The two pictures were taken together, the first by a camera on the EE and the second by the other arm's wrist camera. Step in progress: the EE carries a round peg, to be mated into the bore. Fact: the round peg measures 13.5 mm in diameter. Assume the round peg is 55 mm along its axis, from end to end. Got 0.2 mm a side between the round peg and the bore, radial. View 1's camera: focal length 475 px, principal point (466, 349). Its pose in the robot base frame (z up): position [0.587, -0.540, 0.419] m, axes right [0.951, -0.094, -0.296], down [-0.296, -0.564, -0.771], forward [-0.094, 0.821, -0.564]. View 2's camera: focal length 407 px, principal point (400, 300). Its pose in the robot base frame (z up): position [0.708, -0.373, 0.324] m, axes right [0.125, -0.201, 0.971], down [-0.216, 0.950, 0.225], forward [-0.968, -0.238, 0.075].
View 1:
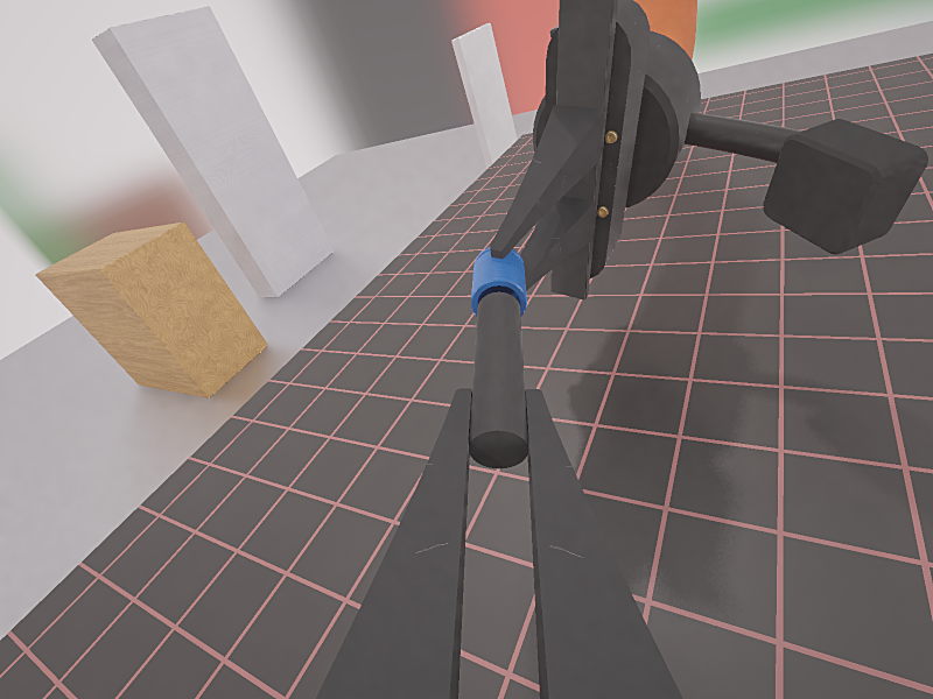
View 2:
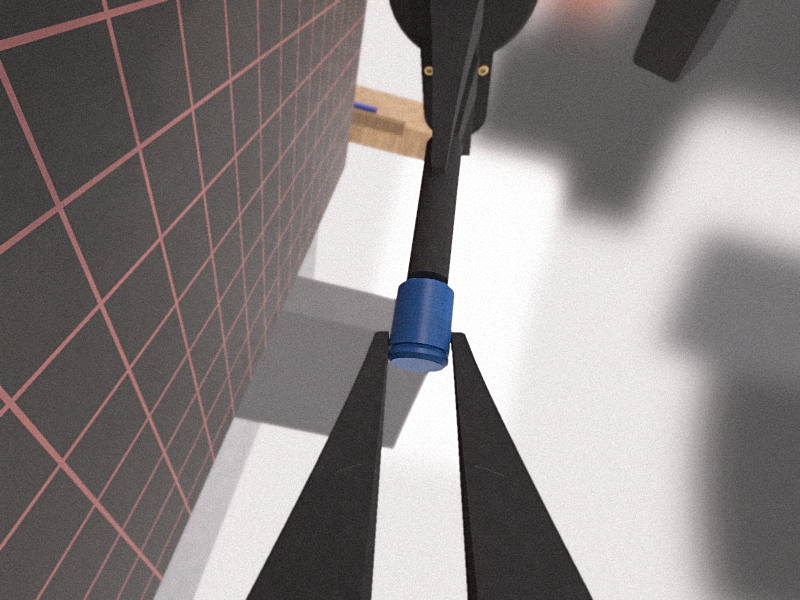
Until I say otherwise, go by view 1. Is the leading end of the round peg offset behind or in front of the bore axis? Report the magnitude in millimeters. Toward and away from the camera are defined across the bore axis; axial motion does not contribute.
0.0 mm
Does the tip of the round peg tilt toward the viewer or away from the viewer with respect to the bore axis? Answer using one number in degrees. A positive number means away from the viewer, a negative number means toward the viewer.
0
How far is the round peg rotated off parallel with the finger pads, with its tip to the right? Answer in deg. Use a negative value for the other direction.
0
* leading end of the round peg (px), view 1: (498, 310)
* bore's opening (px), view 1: (498, 304)
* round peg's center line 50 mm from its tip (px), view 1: (498, 431)
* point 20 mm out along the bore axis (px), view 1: (498, 343)
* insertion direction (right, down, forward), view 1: [0.05, -0.64, 0.77]
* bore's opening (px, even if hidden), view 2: (426, 290)
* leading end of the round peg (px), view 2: (427, 281)
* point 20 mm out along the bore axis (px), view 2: (432, 236)
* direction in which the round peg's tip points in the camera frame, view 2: [-0.14, 0.91, -0.39]
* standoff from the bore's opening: 3.4 mm
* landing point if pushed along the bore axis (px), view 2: (426, 290)
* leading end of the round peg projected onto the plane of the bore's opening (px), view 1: (498, 304)
